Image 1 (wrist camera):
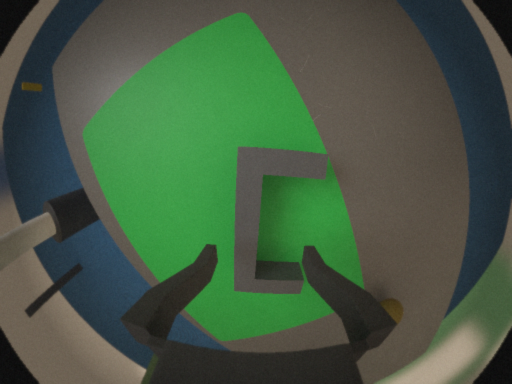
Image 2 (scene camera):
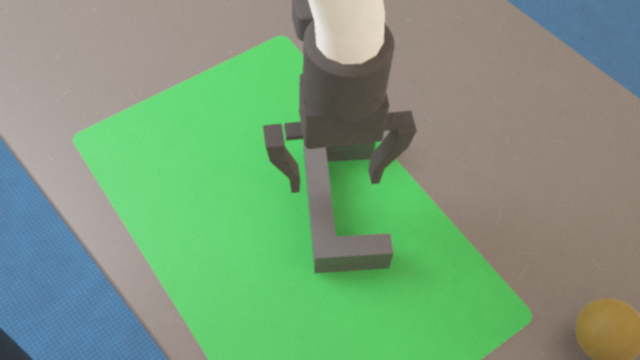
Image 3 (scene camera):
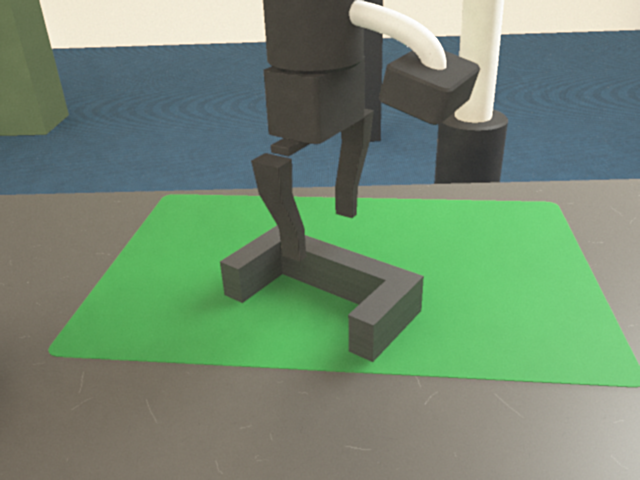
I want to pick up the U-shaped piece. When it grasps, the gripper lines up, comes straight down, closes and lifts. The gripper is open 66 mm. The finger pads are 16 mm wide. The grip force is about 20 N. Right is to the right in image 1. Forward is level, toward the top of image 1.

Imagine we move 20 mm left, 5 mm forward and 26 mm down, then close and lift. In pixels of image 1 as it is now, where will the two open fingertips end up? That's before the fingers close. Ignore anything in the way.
(201, 231) and (275, 234)

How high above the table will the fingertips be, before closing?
30 mm

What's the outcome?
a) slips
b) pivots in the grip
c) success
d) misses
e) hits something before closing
c

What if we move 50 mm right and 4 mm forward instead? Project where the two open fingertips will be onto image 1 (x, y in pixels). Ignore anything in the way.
(282, 250) and (359, 245)

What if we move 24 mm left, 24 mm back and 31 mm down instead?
(202, 254) and (268, 257)
